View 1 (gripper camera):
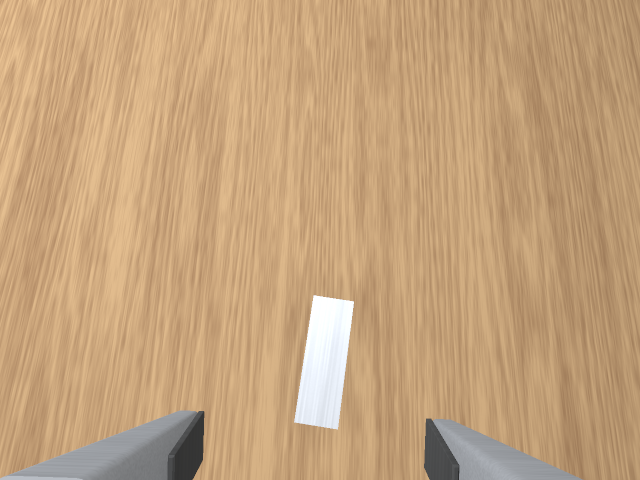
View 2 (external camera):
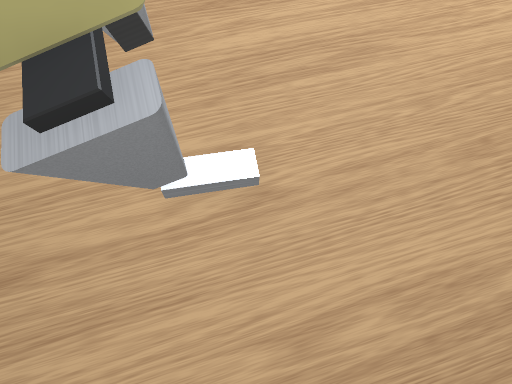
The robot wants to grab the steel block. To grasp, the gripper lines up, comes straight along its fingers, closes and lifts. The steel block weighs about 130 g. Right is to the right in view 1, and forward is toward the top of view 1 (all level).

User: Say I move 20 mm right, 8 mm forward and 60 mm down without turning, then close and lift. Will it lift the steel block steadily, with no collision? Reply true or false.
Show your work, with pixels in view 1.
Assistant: Open fingertips: [283, 383] and [428, 388]
Their height above the table: 18 mm
Way in: clear.
Between the pads: nothing. They close 4 mm short of it.
Answer: false
